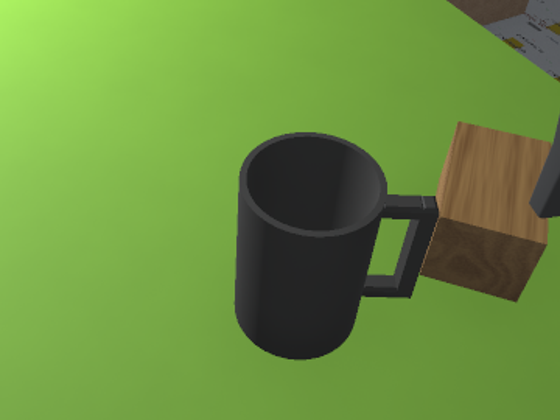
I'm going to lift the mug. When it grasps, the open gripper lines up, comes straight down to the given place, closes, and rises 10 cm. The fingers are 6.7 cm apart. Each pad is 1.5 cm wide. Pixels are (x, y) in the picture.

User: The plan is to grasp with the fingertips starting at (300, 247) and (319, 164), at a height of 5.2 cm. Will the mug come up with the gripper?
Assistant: Yes.
